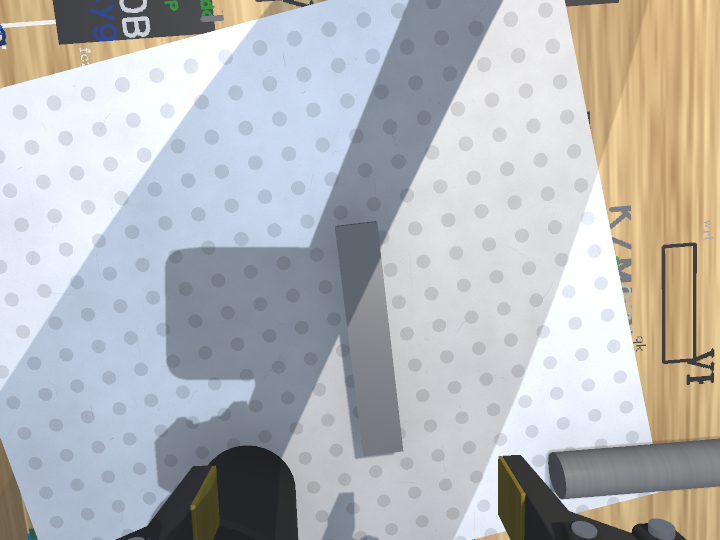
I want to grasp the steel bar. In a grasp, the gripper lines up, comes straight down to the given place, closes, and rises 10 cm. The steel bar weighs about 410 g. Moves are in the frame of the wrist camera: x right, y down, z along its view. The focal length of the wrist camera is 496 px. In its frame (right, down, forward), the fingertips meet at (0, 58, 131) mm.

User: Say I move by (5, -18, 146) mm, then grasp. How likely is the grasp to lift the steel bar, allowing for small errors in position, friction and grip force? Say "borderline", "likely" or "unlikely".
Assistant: borderline
